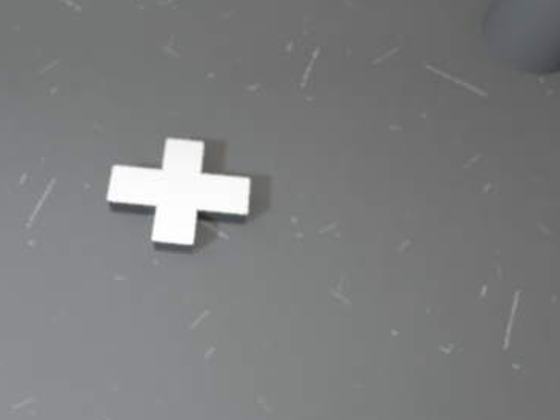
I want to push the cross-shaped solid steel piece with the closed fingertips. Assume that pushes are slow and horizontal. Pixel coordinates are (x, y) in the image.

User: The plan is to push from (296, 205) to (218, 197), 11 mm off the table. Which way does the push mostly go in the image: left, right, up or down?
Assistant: left

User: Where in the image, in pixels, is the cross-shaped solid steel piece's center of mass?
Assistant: (179, 195)

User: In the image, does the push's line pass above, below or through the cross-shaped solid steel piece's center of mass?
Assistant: Through it

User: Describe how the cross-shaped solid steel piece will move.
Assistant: It slides along with almost no turn.
